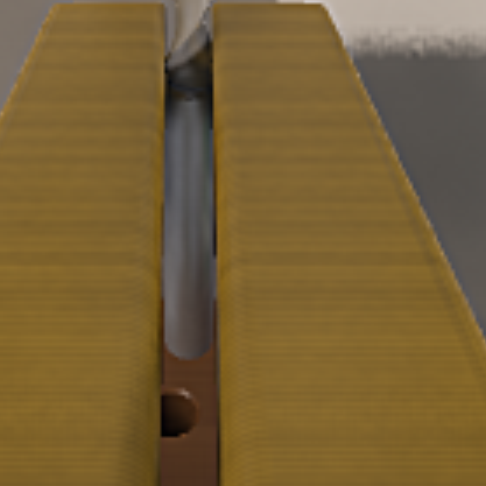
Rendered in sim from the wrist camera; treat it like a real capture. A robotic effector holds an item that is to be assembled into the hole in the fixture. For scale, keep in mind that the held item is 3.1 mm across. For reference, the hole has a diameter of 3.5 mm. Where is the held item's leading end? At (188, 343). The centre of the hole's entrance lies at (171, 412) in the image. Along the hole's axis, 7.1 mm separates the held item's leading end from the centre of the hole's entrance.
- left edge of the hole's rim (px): (145, 412)
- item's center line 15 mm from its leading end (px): (188, 172)
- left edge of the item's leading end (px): (165, 343)
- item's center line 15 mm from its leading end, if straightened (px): (188, 172)
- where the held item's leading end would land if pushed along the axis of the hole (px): (188, 415)
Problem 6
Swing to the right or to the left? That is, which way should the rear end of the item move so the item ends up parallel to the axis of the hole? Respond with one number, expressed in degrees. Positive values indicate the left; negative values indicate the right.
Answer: 0
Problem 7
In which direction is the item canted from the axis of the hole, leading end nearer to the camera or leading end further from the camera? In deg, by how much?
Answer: 0°
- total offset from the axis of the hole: 1.2 mm
